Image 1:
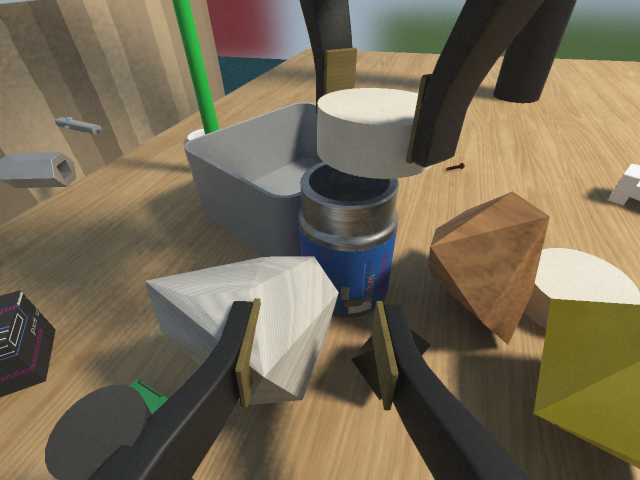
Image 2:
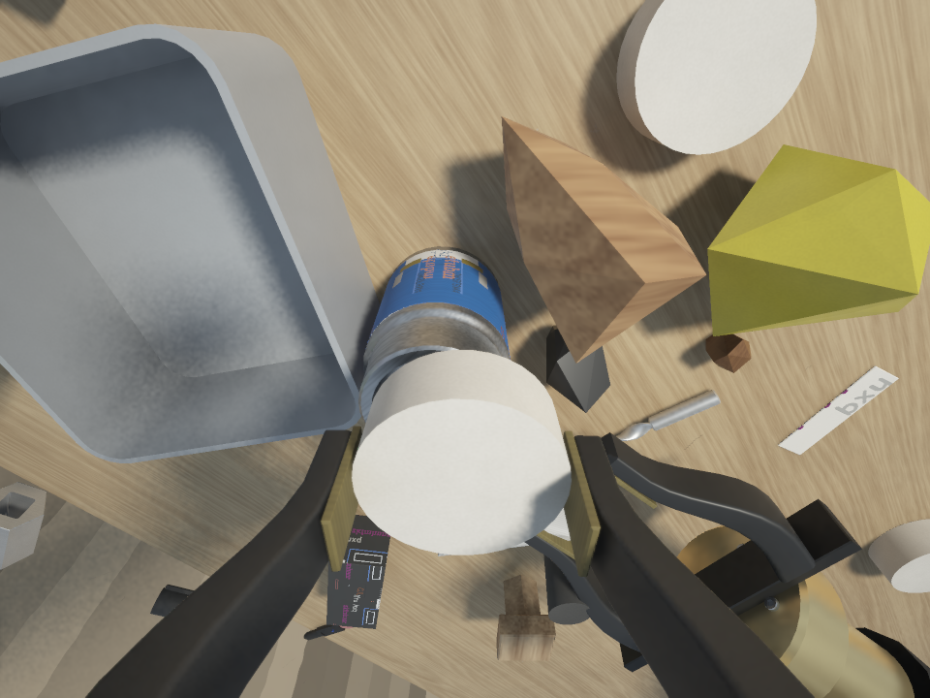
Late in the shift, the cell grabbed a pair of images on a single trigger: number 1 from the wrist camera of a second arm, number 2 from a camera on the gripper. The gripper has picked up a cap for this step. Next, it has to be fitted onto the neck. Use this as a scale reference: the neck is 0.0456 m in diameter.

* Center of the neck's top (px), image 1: (349, 179)
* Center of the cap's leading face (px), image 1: (375, 151)
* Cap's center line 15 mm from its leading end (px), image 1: (379, 116)
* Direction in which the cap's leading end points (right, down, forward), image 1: [-0.01, 0.79, 0.61]
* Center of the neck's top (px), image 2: (433, 410)
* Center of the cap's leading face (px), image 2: (462, 429)
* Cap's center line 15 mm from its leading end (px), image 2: (461, 471)
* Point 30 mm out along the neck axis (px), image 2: (426, 491)
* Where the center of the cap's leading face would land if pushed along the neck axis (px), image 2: (463, 393)
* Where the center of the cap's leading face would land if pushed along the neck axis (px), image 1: (372, 182)
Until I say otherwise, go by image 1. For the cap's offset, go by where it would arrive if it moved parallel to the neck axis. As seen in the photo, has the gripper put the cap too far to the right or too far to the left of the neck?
It has put it too far to the right.
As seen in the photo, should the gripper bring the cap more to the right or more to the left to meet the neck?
It should bring it more to the left.
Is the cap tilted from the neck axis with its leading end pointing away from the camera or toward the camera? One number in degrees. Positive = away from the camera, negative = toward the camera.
-2.4
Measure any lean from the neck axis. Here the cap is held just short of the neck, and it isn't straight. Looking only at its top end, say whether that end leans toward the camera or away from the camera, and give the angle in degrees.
Away from the camera, 2.4°
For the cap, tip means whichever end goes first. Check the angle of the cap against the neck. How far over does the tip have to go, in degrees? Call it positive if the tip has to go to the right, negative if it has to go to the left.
+2.0°
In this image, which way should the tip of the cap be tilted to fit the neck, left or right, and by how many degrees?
Right, 2.0 degrees
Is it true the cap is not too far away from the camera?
Yes
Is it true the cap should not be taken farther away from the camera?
No
